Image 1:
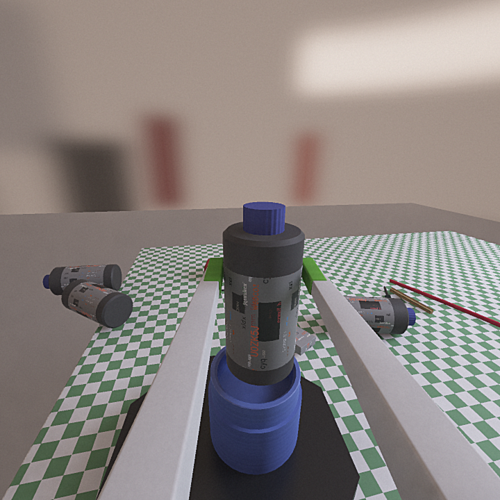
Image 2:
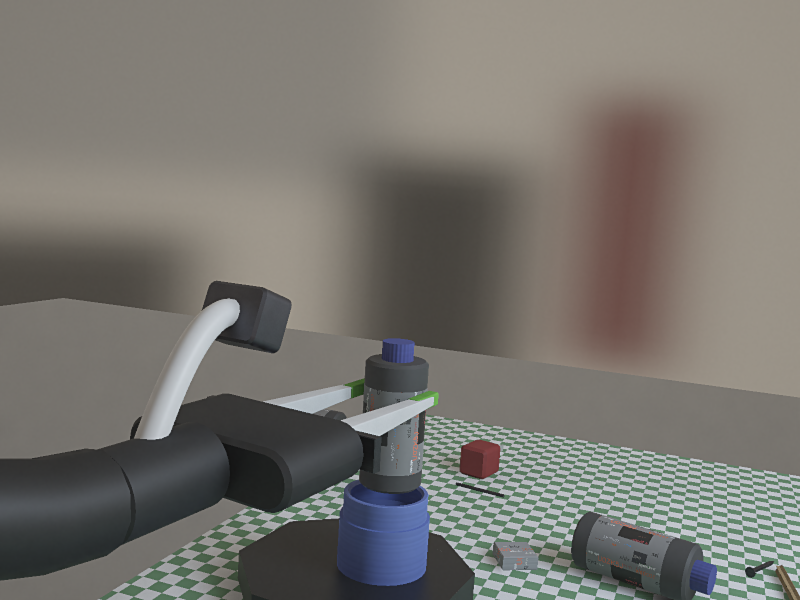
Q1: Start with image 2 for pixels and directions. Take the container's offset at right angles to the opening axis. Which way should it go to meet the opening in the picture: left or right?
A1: Left
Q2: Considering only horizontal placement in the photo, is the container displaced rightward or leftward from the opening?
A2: It's displaced rightward.
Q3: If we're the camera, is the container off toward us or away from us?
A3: toward us
